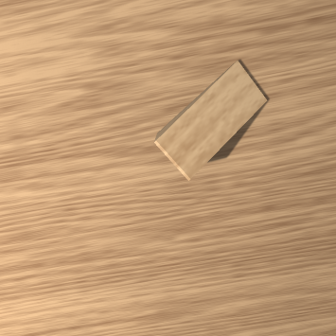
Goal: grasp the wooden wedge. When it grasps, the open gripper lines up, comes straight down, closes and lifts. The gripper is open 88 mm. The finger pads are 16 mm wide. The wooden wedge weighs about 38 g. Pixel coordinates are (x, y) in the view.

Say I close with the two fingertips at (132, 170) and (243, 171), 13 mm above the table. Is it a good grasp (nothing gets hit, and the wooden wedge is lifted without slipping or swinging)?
No
